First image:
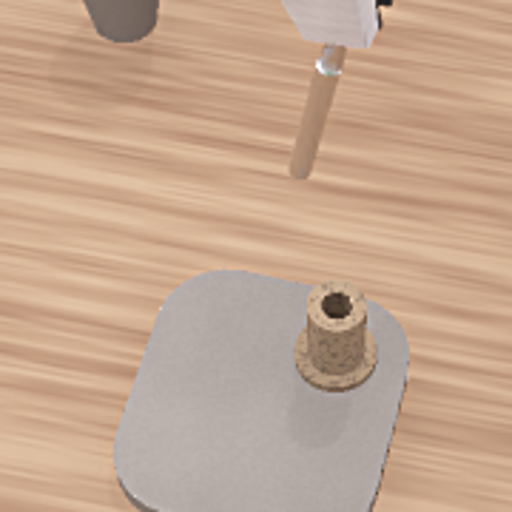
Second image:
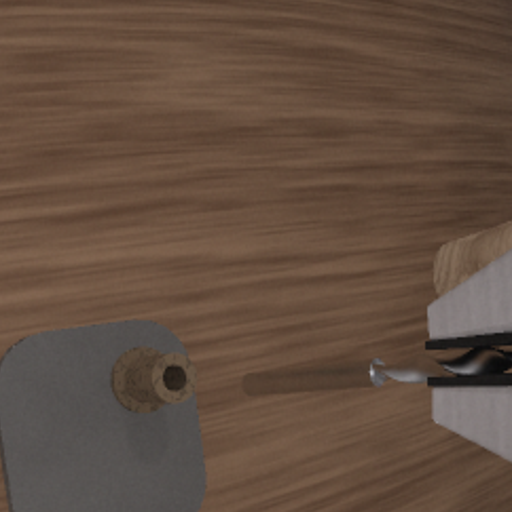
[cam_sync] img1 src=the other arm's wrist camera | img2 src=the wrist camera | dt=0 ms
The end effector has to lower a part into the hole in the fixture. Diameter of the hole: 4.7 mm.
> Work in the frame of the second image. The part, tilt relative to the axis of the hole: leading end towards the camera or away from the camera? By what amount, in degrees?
towards, 10°

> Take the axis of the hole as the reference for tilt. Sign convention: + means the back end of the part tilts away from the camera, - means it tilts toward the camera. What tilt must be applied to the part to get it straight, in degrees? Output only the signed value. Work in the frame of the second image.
-10

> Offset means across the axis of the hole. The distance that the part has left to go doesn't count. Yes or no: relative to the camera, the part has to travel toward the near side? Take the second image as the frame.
No

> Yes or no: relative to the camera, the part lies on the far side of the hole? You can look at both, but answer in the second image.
No

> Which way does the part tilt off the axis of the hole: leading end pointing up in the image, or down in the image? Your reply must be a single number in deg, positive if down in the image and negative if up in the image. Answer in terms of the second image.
2

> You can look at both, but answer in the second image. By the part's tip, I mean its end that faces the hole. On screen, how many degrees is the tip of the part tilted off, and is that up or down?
2°, down
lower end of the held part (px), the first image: (299, 171)
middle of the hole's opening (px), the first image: (336, 305)
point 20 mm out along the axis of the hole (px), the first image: (338, 228)
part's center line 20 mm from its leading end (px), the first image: (326, 75)
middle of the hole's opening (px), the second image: (175, 378)
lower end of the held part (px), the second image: (248, 384)
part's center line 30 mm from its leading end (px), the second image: (436, 366)
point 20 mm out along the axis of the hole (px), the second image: (233, 374)
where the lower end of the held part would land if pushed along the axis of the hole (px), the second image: (149, 387)
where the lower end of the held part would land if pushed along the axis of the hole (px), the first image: (301, 303)
